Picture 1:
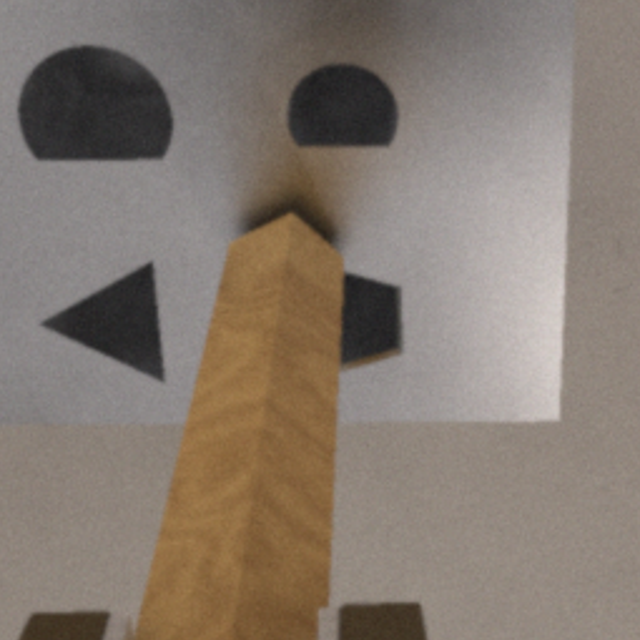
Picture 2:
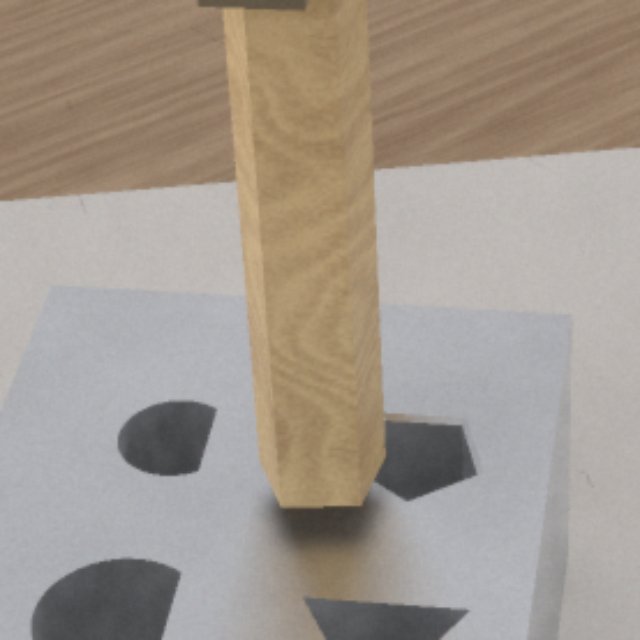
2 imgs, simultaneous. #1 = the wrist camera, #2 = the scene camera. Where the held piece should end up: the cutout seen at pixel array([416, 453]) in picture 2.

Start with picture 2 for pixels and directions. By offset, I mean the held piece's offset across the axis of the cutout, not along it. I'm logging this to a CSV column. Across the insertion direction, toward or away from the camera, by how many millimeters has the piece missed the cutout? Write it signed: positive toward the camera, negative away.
7.9

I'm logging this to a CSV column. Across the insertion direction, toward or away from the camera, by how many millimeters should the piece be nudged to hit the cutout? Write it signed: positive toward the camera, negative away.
-7.9

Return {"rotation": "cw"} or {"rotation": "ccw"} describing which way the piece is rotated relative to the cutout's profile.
{"rotation": "cw"}

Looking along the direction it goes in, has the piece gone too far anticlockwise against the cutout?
No

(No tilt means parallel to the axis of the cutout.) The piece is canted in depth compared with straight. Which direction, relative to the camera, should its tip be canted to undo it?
Away from the camera

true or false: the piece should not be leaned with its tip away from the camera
false

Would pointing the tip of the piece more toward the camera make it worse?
Yes

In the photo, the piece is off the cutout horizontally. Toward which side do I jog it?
The right side
